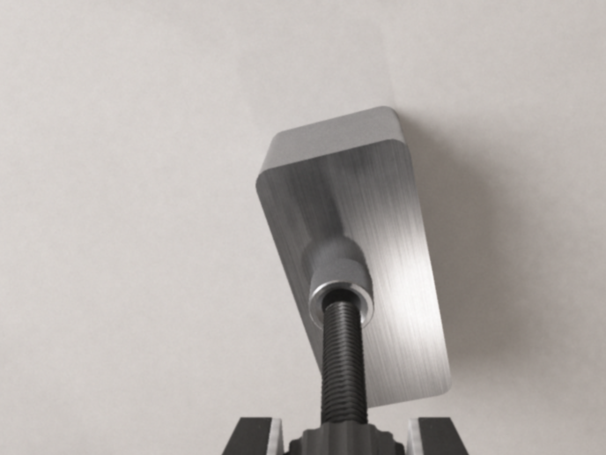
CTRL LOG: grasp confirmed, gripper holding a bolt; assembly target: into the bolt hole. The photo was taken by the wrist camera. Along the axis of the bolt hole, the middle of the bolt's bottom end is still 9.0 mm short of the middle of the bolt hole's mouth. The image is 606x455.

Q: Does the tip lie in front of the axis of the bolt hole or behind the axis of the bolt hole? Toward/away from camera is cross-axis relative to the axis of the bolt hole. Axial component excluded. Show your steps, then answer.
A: Tip at (342,315), bolt hole at (341,309)
Gap along the axis ≈ 9.0 mm
Pushed straight in, it lands at (342,297)
Its miss has a component of 11.6 px toward the viewer
Scale that way ≈ 3.07 px/mm
Offset = 11.6 / 3.07 = 3.8 mm
Answer: In front
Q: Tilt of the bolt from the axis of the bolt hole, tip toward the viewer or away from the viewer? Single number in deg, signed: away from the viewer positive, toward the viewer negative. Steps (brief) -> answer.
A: Tip at (342,315)
30 mm back along its center line: (343,398)
If it were straight, that would be at (341,393)
The difference has a component of 4.5 px away from the viewer
At about 3.49 px/mm, that's 4.5 / 3.49 = 1.3 mm
Its tail end leans asin(1.3 / 30) = 2° that way, so its tip points toward the viewer
Answer: -2
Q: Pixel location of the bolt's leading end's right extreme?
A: (360,315)
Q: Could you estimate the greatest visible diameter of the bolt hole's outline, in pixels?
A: 41 px
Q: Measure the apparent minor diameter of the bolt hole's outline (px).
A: 34 px
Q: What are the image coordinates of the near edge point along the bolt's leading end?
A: (342,300)
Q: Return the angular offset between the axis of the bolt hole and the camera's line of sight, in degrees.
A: 33 degrees
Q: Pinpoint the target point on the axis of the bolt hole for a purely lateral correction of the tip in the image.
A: (341,327)
